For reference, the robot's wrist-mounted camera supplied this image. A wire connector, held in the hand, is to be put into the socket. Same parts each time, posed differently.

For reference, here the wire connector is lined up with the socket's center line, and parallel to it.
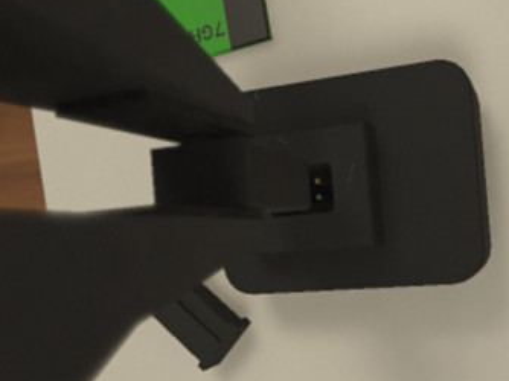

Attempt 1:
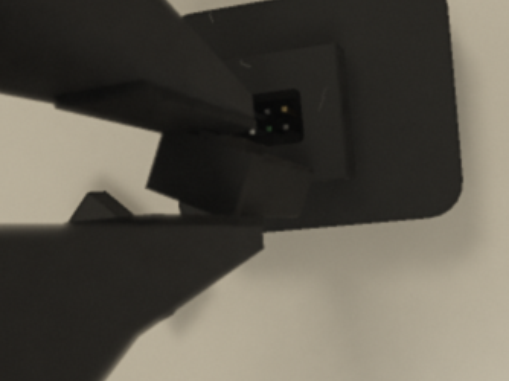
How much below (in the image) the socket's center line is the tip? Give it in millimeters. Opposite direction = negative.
+10.8
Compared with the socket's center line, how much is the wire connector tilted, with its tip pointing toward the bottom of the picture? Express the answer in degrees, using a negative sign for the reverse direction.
+4
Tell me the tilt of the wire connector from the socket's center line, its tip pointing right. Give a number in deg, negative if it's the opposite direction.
+7
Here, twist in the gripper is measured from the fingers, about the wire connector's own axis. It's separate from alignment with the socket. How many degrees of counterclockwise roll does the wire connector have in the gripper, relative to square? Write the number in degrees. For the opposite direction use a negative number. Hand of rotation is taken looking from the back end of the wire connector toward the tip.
-24
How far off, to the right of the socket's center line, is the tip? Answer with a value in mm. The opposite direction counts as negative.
+1.9
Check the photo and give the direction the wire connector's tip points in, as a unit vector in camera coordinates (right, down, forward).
[0.36, -0.02, 0.93]

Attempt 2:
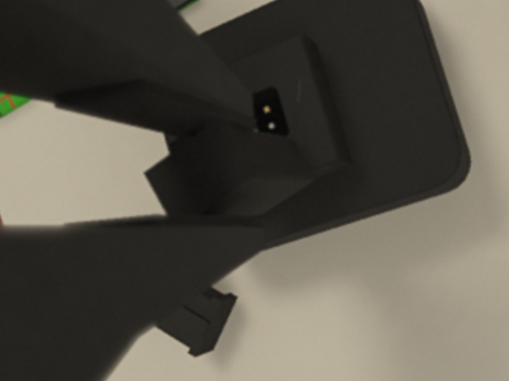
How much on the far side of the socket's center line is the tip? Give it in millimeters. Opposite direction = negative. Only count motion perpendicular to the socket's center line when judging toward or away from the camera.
-7.2
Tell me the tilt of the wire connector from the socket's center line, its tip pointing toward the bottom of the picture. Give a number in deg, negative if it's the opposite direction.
-3
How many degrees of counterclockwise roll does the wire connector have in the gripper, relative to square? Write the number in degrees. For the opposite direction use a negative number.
+26
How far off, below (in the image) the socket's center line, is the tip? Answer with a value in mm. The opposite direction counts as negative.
+7.7
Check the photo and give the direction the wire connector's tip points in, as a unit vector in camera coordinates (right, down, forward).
[0.36, -0.07, 0.93]

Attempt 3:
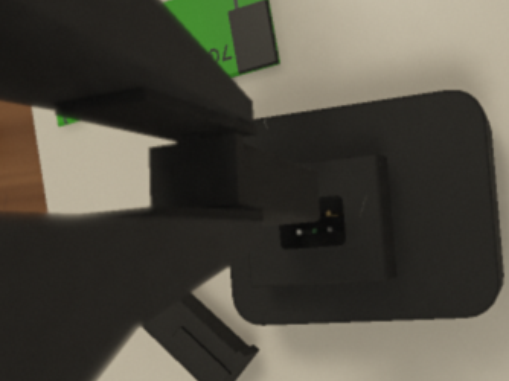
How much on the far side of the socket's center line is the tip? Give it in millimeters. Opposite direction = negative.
+0.9
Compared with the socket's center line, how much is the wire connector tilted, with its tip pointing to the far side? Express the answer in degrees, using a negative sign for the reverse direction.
-6
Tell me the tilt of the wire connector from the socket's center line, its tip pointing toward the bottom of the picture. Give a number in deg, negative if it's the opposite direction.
+4
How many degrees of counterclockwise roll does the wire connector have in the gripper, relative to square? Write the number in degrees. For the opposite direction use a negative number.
0
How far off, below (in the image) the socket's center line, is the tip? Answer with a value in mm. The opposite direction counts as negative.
-4.0
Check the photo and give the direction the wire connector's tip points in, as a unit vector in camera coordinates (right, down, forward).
[0.44, 0.06, 0.89]

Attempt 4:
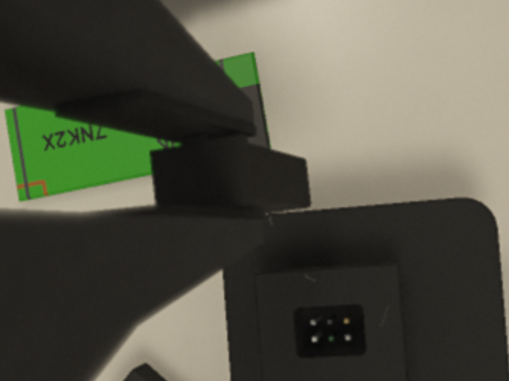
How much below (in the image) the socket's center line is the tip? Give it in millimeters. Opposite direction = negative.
-25.2
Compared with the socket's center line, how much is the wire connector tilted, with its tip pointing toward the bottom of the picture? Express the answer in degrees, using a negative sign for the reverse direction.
-1
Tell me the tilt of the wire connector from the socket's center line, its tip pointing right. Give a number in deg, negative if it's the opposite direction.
+10
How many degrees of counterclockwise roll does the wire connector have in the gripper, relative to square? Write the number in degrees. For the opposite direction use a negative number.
+2
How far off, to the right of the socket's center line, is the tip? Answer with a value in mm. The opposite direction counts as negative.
-8.2
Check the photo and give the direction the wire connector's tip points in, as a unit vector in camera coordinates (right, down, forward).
[0.36, -0.02, 0.93]

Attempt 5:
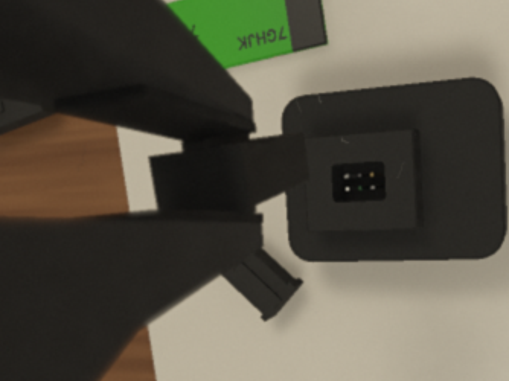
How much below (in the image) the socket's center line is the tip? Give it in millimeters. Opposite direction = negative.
-4.7
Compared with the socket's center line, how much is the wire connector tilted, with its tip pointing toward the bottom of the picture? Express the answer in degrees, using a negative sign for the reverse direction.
-6
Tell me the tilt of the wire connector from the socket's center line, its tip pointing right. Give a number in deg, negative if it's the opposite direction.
-1
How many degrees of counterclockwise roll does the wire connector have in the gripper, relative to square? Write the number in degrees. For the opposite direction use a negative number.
0
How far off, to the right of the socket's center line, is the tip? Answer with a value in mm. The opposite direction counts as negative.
-3.3
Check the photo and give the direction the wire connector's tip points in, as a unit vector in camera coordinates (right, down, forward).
[0.34, -0.20, 0.92]

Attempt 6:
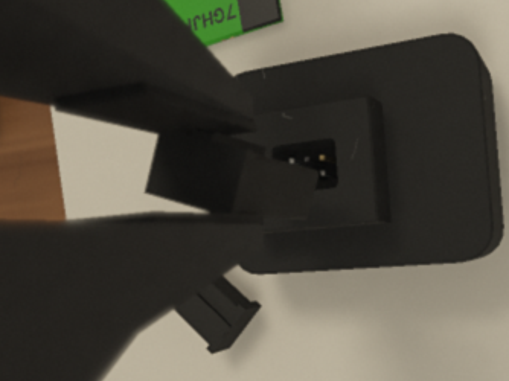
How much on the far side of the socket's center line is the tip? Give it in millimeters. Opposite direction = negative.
-1.4
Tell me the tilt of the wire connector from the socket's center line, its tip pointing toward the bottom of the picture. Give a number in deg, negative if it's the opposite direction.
+1
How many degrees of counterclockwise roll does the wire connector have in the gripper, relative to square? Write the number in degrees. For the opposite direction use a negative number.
-20
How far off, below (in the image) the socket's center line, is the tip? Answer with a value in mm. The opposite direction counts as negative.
+4.4
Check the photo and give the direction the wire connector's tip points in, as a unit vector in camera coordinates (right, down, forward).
[0.41, 0.01, 0.91]

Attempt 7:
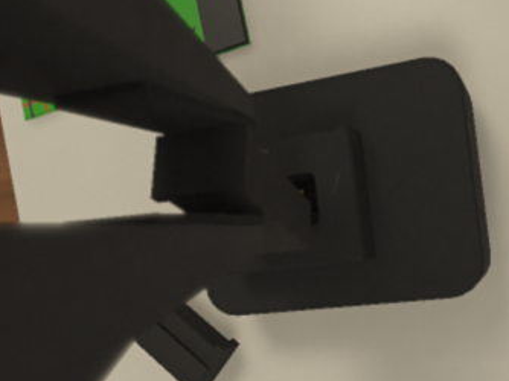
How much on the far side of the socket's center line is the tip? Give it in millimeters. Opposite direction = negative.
-0.6
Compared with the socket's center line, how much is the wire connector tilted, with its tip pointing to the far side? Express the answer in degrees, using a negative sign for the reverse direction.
-2
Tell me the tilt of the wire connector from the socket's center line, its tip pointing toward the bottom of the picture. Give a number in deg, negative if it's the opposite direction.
+18
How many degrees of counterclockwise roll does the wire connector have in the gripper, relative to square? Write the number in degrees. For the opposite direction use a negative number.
0
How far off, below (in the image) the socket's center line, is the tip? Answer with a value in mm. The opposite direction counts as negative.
+4.4
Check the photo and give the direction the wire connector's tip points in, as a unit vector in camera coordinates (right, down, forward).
[0.36, 0.29, 0.88]
